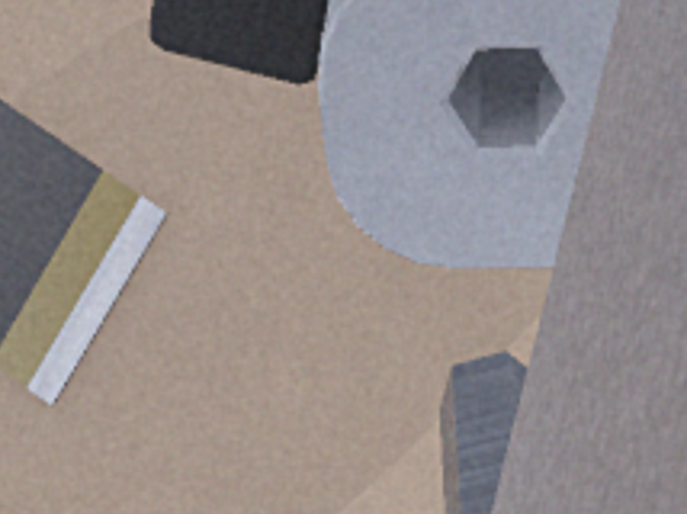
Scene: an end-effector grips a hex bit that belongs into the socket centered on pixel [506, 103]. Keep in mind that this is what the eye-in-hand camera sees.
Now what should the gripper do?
Swing the hex bit's rear end 5° left, pivoting on its tip. Twist it 14° clockwise, as seen from its rear end. Shift the hex bit 5 mm toward the camera. Then slide it straight in.
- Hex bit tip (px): [491, 391]
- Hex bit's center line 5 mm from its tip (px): [496, 456]
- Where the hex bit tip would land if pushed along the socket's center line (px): [503, 187]
